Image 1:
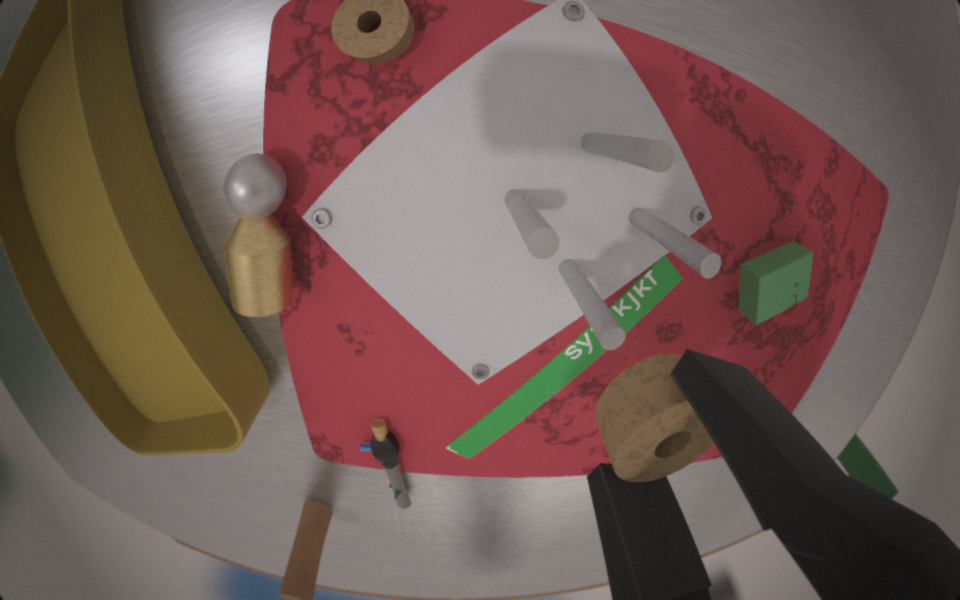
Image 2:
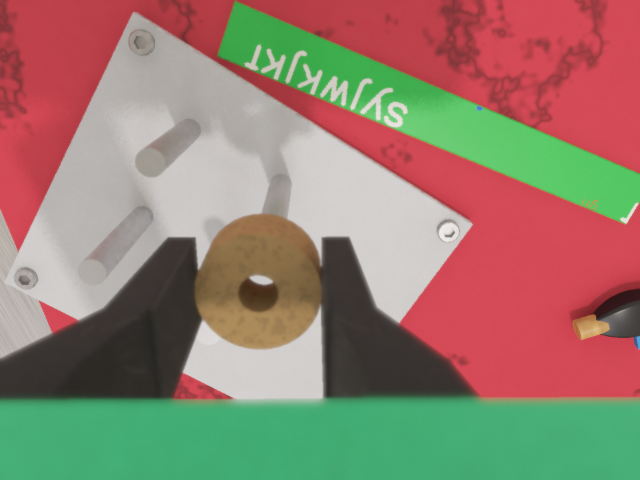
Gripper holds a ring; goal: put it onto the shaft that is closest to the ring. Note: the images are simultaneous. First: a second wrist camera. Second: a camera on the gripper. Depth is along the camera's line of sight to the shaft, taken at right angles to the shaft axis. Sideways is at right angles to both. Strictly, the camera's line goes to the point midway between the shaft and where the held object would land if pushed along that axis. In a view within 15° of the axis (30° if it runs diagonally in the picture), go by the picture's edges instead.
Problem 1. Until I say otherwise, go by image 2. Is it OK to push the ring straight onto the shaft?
Yes. It's lined up and straight, so guide it straight on.
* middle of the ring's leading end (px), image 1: [647, 398]
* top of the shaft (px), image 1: [612, 338]
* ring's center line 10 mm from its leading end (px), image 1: [668, 437]
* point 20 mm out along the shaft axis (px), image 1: [646, 396]
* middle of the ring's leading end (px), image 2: [263, 267]
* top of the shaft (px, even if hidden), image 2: [271, 232]
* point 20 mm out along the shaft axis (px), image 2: [264, 266]
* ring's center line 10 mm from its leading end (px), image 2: [259, 289]
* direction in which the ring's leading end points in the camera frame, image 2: [-0.01, -0.35, 0.94]
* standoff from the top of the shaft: 20.6 mm
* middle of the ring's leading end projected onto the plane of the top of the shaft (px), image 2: [271, 232]
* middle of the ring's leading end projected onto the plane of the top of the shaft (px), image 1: [612, 338]
